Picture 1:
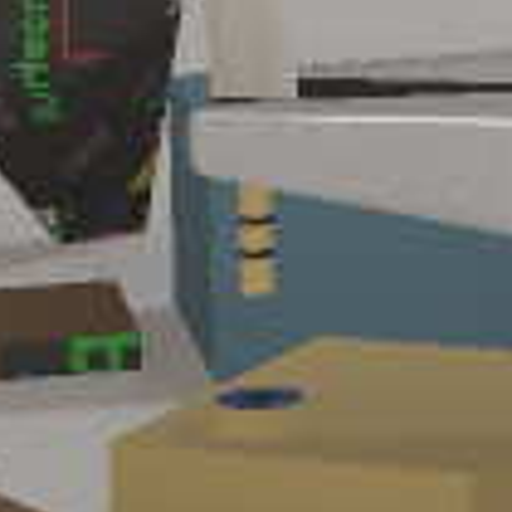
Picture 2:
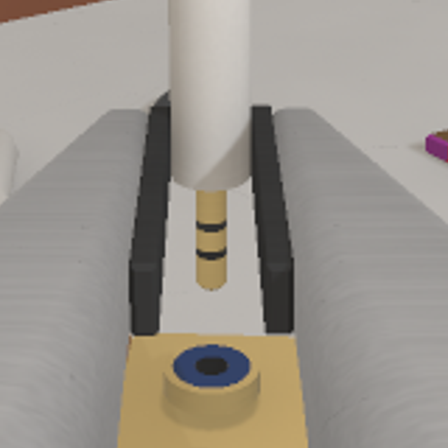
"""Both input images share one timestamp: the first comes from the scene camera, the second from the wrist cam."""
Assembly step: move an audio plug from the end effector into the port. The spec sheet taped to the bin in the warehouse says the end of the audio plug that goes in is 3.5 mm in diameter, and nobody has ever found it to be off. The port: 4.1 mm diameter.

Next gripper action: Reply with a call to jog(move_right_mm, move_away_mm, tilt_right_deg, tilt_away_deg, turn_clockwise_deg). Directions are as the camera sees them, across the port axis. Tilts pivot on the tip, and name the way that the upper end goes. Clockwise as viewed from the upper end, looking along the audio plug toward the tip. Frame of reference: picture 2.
jog(0.0, 0.1, 0, 0, 0)
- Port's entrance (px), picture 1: (258, 398)
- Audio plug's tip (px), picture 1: (257, 295)
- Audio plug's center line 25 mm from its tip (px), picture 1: (252, 55)
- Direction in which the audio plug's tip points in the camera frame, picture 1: [0.08, 0.92, 0.39]
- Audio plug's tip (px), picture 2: (211, 285)
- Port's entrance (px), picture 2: (211, 366)
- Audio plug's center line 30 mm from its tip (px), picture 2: (209, 39)
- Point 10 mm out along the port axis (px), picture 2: (211, 291)
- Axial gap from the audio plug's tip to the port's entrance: 10.9 mm
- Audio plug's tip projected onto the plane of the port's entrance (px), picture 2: (212, 366)
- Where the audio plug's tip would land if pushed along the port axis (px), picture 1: (260, 398)
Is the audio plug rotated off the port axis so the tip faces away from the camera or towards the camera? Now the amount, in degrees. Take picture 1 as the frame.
0°
